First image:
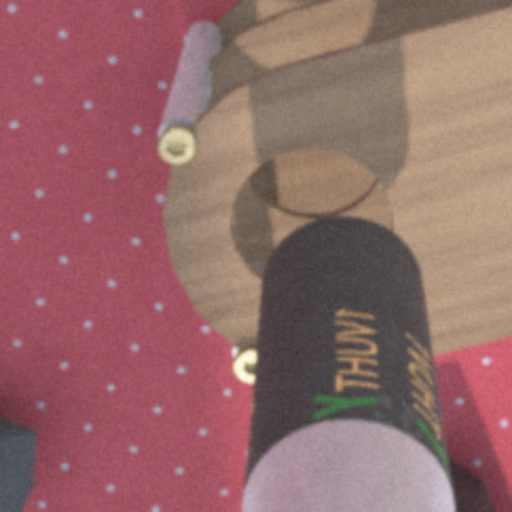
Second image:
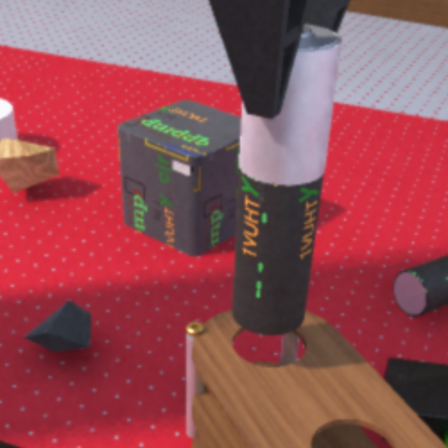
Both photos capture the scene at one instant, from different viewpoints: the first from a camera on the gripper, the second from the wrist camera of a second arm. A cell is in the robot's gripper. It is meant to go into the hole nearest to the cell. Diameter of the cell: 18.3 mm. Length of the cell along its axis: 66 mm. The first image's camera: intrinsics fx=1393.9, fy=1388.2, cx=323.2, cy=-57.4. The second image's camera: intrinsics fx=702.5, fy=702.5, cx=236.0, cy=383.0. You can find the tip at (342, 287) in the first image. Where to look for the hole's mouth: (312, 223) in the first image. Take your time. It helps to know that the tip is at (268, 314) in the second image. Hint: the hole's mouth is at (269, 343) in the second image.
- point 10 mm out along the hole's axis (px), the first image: (311, 263)
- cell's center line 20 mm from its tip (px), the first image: (344, 387)
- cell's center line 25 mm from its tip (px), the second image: (276, 224)
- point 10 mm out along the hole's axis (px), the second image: (272, 312)
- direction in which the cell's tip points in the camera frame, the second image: [-0.05, 0.75, 0.66]
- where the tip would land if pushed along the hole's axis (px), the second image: (264, 352)
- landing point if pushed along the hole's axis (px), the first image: (341, 238)
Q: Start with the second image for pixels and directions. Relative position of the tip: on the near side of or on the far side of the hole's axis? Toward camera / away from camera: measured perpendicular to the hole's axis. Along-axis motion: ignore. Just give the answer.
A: near side
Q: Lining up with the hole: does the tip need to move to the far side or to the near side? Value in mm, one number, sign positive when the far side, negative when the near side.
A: 4
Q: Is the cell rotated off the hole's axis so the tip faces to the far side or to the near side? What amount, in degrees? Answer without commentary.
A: 0.0 degrees
